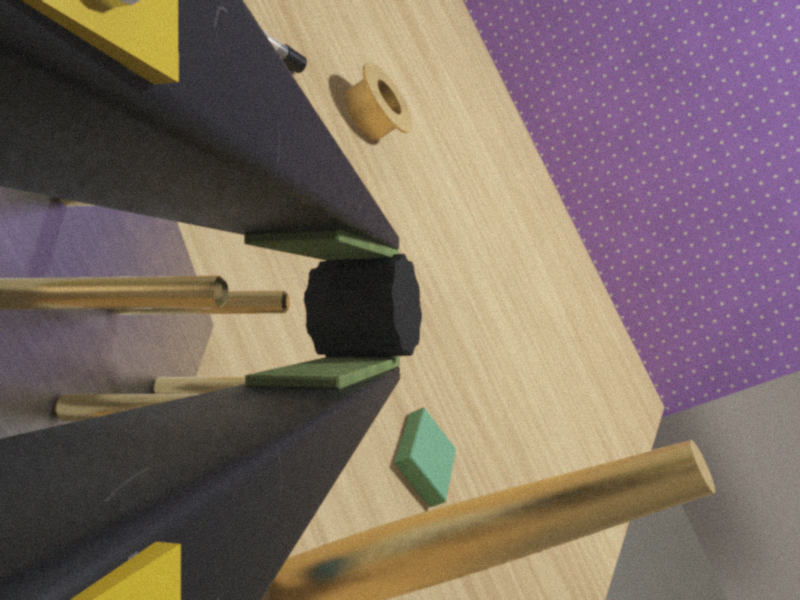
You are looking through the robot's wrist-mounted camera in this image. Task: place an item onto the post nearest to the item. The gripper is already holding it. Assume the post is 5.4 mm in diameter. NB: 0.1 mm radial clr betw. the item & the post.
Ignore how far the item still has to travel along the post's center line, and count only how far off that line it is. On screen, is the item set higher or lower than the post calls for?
lower
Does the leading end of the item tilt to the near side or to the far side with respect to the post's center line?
far side
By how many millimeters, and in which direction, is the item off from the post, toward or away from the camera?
1.7 mm away from the camera
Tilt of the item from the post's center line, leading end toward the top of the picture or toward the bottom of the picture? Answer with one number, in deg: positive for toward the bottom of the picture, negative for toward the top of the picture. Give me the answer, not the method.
3
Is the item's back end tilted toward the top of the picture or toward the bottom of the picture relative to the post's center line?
up
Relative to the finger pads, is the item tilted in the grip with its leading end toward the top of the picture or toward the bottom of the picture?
down
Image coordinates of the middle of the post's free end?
(288, 301)
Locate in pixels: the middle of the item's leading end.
(325, 310)
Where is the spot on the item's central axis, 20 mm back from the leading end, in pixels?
(407, 304)
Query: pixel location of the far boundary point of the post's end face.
(290, 301)
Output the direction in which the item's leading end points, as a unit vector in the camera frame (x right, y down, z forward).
[-0.95, 0.07, 0.31]
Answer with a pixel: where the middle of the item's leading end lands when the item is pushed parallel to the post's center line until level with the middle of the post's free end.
(290, 310)
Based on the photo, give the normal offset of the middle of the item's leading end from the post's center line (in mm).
2.7 mm
